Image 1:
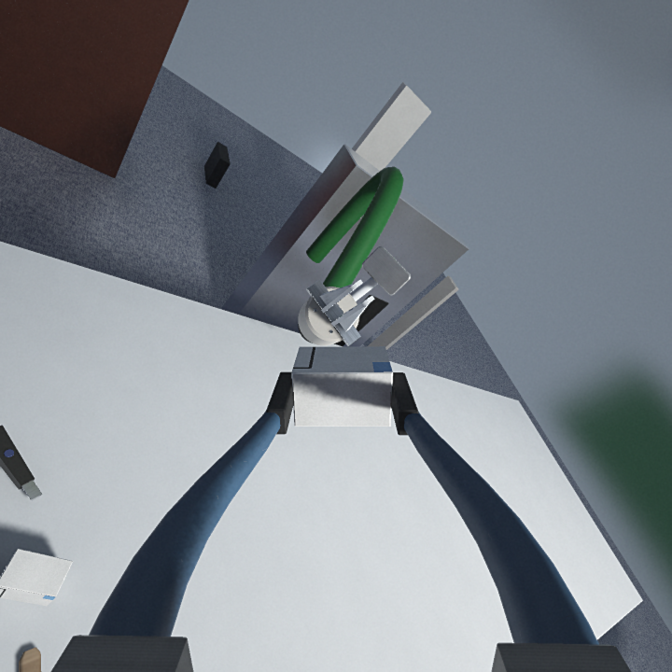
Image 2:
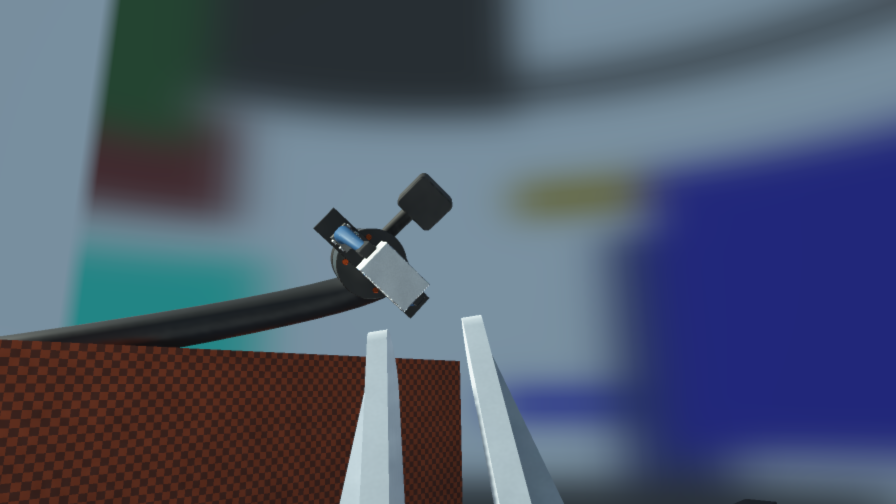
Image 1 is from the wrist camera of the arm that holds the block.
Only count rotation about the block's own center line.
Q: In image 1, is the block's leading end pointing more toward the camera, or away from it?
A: Away

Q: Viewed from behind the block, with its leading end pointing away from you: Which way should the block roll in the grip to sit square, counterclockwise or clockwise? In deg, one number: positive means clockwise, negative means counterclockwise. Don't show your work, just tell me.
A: 0.5

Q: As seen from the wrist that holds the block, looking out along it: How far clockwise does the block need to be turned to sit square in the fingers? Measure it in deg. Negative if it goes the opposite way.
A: 0.5
